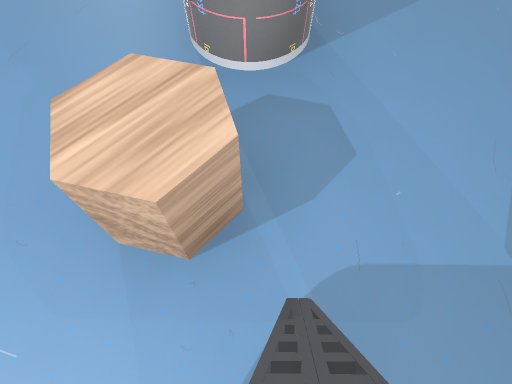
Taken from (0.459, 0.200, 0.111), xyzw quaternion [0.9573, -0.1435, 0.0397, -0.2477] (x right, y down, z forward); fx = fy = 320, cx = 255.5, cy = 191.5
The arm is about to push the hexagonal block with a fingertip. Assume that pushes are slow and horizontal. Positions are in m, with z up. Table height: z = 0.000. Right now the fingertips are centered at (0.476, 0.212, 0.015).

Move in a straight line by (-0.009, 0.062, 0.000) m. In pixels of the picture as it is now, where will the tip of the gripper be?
(217, 145)

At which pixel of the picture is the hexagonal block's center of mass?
(162, 163)

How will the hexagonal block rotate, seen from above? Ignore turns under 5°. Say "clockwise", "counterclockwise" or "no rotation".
counterclockwise
